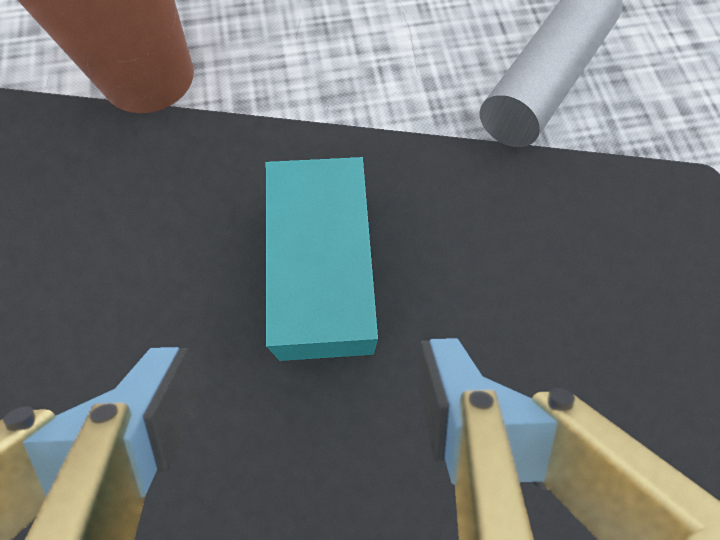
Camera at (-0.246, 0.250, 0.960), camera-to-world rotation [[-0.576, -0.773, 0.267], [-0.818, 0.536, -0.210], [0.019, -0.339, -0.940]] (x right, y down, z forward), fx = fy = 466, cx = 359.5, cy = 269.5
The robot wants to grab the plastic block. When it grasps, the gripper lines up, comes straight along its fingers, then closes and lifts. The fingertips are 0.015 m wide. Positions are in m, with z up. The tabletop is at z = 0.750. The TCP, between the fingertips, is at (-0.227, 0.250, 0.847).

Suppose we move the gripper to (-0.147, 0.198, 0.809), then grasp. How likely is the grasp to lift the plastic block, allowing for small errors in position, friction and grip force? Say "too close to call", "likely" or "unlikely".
unlikely
